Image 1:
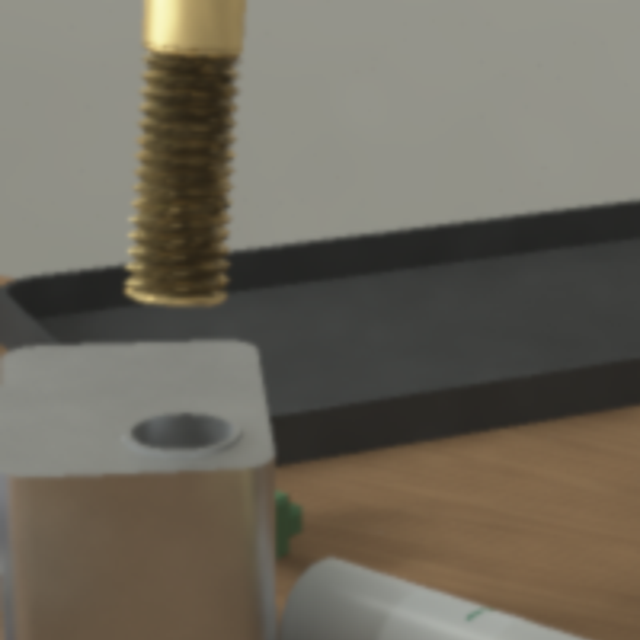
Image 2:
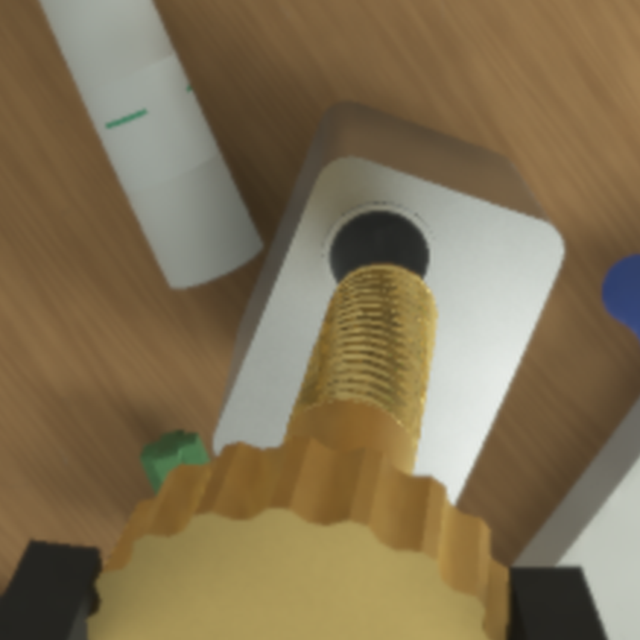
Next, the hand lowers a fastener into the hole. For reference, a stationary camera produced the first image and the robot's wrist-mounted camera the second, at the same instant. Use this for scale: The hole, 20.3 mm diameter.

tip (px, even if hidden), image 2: (384, 310)
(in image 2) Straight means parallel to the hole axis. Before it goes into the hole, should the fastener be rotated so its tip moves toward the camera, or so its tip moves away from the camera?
It should be rotated so its tip moves away from the camera.
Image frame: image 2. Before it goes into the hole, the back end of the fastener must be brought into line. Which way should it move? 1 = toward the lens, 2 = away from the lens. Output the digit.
1
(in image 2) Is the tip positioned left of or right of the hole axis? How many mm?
left, 0.3 mm
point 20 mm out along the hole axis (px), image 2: (382, 287)
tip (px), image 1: (176, 297)
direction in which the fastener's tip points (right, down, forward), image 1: [-0.11, 0.98, 0.16]
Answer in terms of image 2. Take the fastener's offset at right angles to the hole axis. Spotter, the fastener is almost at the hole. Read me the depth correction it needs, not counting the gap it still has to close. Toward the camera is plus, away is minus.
+1.8 mm
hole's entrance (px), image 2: (379, 257)
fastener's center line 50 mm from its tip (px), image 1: (192, 49)
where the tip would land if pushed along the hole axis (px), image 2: (379, 266)
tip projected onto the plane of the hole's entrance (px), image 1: (179, 428)
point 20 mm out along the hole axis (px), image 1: (180, 339)
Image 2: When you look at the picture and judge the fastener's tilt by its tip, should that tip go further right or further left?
The tip should go further left.
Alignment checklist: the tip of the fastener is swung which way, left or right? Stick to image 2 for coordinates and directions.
right
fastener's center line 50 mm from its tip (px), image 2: (349, 452)
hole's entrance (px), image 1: (182, 431)
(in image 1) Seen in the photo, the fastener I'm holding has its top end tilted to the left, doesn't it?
No
